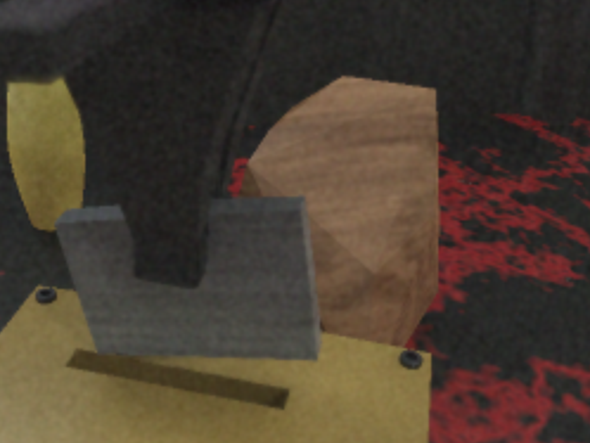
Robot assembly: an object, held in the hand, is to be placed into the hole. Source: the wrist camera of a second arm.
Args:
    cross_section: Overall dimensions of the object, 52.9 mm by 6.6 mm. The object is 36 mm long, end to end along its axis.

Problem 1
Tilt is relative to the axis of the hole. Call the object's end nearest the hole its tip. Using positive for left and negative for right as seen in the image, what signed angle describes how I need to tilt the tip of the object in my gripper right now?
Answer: 10°
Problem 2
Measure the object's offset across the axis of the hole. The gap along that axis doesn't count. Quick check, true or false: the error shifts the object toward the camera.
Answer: False
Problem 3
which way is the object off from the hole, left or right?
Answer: right
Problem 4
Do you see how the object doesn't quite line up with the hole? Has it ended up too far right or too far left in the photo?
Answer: It's ended up too far right.
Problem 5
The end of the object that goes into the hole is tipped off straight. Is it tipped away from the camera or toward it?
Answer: toward
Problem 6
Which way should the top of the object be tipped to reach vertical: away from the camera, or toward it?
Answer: toward
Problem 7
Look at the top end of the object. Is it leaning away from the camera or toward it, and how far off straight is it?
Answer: Away from the camera, 3 degrees
